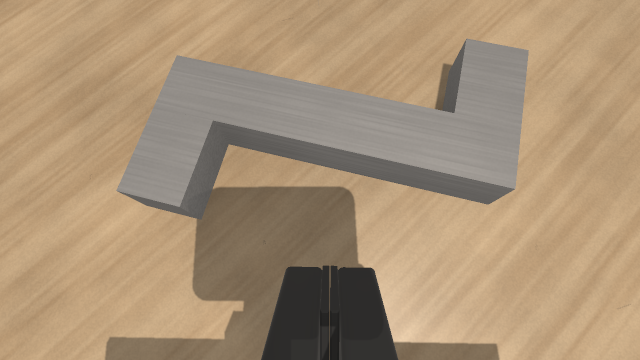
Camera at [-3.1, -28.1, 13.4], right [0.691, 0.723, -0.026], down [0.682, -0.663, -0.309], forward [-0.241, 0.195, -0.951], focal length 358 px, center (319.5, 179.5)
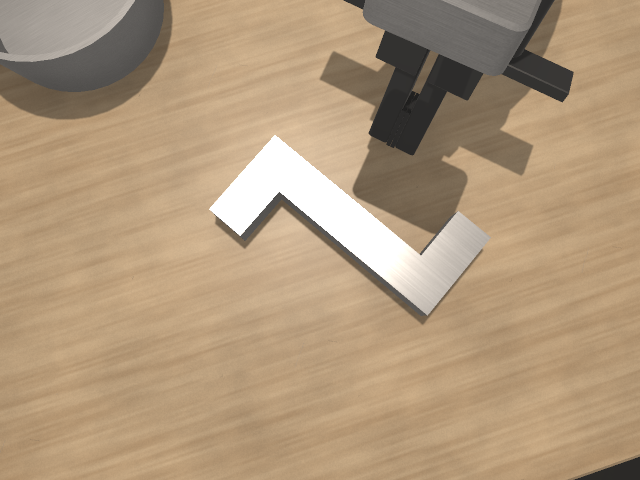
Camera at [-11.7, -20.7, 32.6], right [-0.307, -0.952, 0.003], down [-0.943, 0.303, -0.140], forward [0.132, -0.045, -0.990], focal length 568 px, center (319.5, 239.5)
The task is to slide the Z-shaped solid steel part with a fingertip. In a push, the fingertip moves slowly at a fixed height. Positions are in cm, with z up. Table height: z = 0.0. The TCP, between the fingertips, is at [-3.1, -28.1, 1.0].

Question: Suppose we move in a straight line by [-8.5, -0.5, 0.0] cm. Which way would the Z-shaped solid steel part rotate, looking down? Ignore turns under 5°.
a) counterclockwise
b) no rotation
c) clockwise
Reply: c
